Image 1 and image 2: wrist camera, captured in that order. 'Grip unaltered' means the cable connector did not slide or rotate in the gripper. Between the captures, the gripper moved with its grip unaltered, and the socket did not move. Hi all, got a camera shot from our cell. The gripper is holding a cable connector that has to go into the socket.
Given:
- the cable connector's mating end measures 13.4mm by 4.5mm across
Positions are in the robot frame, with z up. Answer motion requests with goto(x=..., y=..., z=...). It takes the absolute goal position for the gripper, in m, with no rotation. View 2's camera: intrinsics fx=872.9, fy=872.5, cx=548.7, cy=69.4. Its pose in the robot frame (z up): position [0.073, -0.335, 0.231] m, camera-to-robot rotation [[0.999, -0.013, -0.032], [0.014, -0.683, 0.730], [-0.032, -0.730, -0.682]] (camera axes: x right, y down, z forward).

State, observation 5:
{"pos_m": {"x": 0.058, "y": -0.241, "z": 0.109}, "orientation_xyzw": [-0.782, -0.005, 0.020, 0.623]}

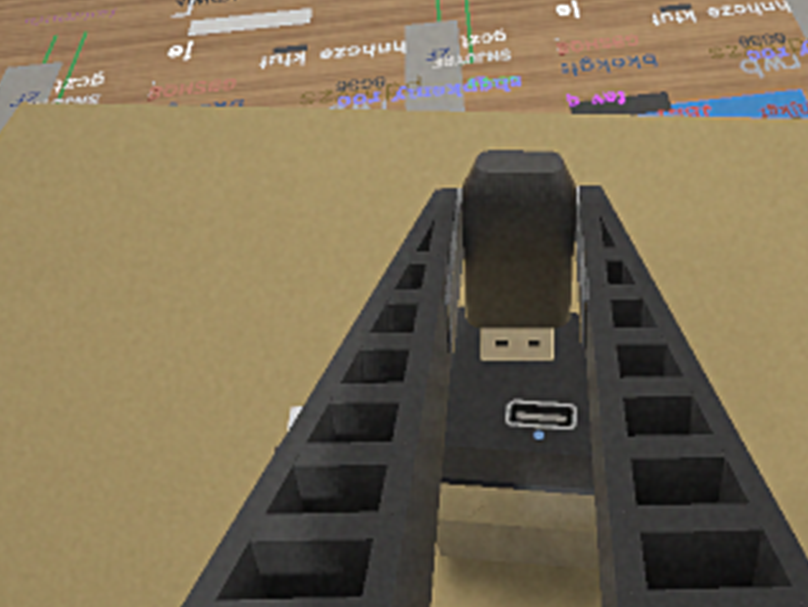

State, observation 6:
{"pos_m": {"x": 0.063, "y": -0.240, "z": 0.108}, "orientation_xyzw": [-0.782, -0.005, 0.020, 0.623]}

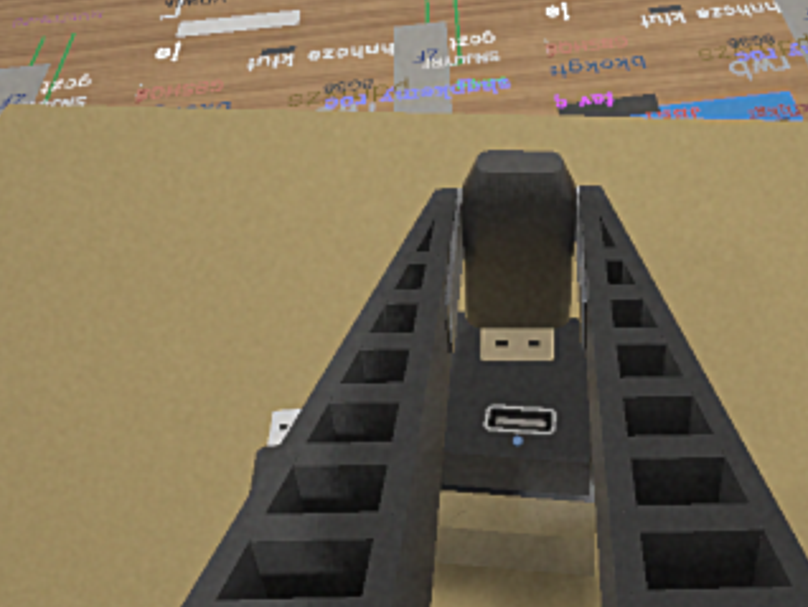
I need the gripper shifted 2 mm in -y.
goto(x=0.063, y=-0.242, z=0.108)
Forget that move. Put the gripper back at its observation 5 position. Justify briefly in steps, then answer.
Now at {"x": 0.063, "y": -0.240, "z": 0.108}
Move by {"x": -0.005, "y": -0.001, "z": 0.001}
x: 0.063 - 0.005 = 0.058
y: -0.240 - 0.001 = -0.241
z: 0.108 + 0.001 = 0.109
=> goto(x=0.058, y=-0.241, z=0.109)
